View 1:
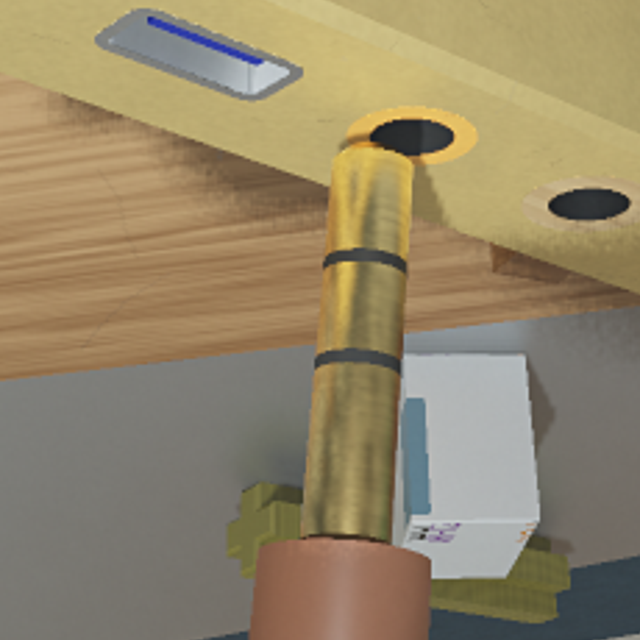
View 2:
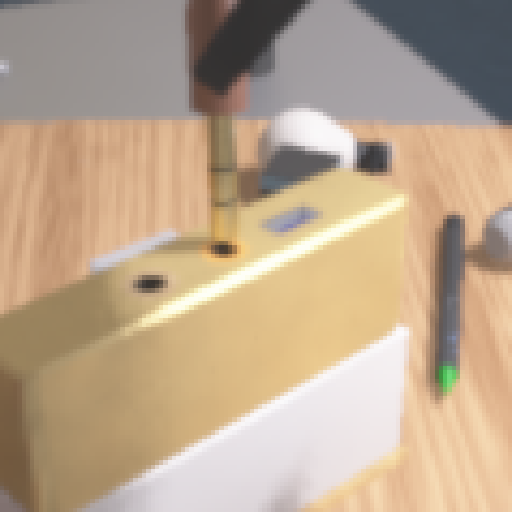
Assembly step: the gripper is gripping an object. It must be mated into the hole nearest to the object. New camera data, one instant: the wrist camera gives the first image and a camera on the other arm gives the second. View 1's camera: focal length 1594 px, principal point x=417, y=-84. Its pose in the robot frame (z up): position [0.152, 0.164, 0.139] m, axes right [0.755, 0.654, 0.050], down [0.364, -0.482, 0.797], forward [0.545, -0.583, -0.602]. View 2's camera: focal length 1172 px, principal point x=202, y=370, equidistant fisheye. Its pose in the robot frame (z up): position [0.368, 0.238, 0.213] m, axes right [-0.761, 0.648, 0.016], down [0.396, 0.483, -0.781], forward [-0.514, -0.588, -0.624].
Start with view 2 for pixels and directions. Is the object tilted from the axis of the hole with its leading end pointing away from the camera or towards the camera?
Towards

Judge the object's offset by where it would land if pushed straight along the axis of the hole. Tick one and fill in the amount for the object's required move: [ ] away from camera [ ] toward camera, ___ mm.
Toward camera, 3 mm

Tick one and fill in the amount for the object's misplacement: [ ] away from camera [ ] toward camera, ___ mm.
Away from camera, 3 mm
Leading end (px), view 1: x=373, y=153
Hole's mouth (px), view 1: x=412, y=137
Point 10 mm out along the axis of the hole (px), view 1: x=411, y=257
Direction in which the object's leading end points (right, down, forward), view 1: [0.05, -0.84, 0.54]
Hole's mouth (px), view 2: x=224, y=250
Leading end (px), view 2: x=224, y=237
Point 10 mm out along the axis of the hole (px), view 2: x=222, y=208
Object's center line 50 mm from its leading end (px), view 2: x=215, y=12
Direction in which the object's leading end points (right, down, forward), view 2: [0.04, 0.84, 0.53]
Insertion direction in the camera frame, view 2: [0.03, 0.82, 0.58]
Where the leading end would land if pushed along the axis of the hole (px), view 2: x=224, y=243
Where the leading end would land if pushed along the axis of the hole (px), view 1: x=373, y=138
